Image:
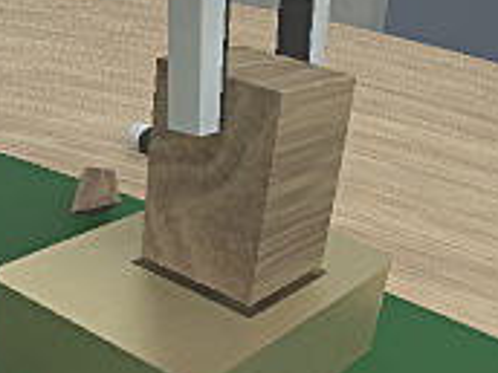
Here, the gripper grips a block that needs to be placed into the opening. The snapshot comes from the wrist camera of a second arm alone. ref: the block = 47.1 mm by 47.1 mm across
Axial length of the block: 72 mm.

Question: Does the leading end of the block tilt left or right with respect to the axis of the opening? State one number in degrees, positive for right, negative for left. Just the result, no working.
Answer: 0
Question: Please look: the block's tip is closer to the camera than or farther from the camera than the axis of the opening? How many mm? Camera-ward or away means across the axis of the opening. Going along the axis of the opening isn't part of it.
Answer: Hard to tell from this view: somewhere between 9.0 mm closer and 1.0 mm farther. A closer look or another angle would help.
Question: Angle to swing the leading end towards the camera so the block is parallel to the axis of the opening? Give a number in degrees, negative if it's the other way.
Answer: 0
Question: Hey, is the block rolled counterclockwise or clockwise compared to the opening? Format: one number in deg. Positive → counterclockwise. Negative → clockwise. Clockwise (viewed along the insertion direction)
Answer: 0
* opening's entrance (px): [232, 266]
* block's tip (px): [233, 260]
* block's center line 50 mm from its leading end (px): [251, 127]
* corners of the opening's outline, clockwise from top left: [138, 262], [218, 227], [322, 271], [248, 314]
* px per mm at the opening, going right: 2.8
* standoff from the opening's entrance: 2.7 mm
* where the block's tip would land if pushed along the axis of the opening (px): [232, 267]
